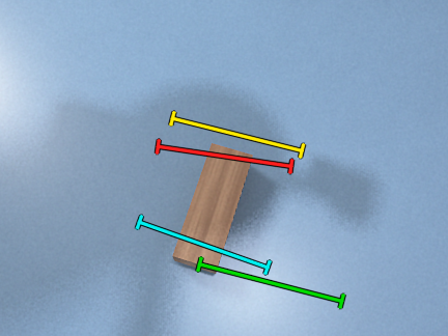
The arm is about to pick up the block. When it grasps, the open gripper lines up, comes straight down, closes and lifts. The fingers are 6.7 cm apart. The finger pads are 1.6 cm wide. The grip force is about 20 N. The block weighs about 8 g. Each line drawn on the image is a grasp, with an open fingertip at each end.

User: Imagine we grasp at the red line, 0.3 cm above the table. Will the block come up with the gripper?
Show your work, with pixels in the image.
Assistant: Open fingertips: (158, 146) and (291, 166)
Way in: clear.
The fingers overlap it by 0.8 cm from their tips.
Width at the pads: 2.1 cm
Once gripped, the pads press on it head-on.
Weight: about 8 g
Center of mass: (213, 207), 2.6 cm horizontally from the middle of where it's gripped
The pads can hold that.
Answer: Yes
